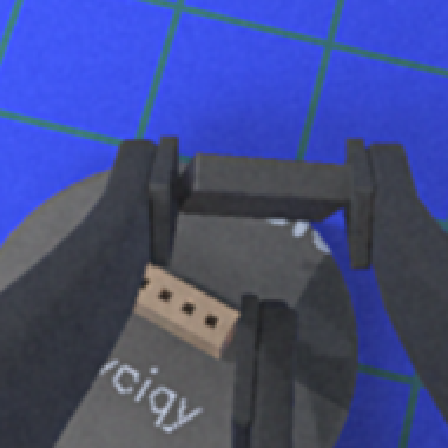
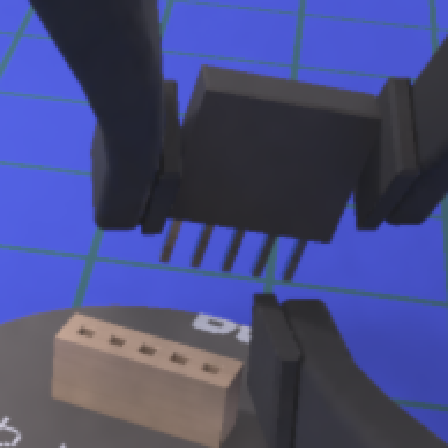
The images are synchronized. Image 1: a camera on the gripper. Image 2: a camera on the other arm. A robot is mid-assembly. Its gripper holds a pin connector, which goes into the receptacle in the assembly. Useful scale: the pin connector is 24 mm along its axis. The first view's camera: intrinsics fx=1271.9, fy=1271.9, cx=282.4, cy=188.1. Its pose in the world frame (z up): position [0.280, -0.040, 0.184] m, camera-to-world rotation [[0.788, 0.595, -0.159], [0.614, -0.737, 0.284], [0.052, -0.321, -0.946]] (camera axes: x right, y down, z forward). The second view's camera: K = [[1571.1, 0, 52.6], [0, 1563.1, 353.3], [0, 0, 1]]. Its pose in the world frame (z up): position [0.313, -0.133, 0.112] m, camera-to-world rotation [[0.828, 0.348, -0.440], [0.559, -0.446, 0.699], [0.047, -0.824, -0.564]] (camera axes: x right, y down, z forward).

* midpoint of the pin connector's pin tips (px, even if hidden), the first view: [239, 210]
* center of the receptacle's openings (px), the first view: [166, 295]
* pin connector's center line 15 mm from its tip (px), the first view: [261, 190]
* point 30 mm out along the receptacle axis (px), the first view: [156, 228]
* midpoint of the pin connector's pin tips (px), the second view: [225, 269]
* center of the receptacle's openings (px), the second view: [148, 349]
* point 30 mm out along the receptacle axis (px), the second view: [174, 86]
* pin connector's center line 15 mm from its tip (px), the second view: [267, 159]
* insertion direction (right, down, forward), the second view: [-0.05, 0.82, 0.56]
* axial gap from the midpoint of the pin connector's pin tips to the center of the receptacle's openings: 3 mm
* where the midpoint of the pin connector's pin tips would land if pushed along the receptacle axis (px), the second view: [221, 294]
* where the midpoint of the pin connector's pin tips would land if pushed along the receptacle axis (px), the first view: [238, 217]

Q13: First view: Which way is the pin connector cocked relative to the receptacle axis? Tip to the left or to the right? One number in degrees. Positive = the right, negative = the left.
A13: -9

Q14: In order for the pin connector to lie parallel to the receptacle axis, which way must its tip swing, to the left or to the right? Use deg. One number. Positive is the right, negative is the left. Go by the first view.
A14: 9

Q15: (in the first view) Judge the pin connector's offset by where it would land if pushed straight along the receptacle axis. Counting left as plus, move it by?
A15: 10 mm

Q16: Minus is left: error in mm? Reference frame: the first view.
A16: 10 mm

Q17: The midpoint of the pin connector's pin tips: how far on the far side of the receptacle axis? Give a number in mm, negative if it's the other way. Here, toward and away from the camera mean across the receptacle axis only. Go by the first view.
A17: 10

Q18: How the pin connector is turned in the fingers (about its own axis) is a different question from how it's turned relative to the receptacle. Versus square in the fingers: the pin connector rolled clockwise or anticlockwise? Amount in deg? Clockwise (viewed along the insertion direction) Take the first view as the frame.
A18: 2° clockwise

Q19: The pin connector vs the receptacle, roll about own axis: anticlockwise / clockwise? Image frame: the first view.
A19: anticlockwise

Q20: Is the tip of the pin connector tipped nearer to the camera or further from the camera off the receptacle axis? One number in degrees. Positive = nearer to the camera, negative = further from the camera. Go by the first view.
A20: -9

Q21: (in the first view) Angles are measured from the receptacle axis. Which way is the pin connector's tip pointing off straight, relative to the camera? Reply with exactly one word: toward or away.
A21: away

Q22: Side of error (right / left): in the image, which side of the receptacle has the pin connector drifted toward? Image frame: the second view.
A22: Right

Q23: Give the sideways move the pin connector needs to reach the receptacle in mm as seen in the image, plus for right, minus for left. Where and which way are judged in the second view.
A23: -7 mm

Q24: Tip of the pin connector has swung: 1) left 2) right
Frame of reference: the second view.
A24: 1

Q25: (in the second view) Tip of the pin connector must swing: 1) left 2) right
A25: 2
